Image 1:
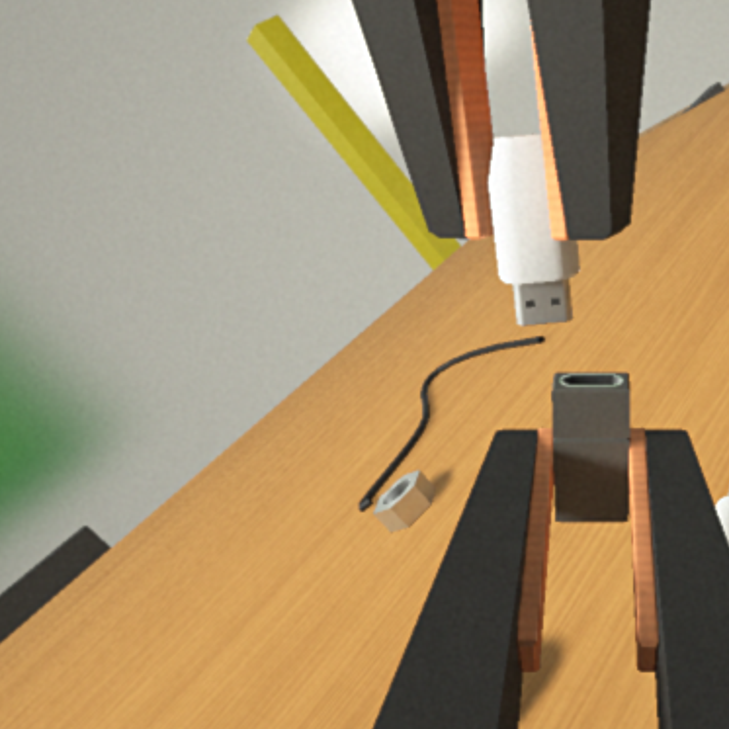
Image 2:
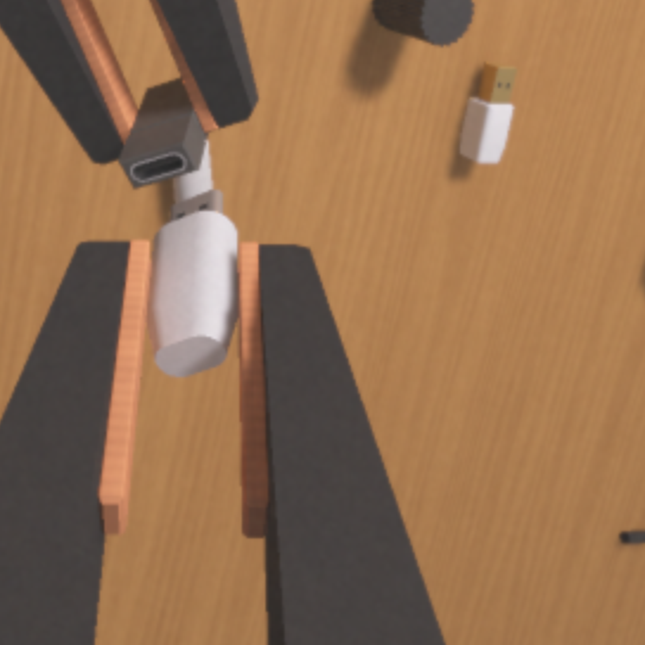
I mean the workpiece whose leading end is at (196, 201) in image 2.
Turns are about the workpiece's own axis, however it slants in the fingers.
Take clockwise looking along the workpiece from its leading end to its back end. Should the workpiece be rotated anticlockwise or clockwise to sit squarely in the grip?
anticlockwise
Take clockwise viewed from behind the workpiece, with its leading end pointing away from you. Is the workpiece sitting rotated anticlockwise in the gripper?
yes
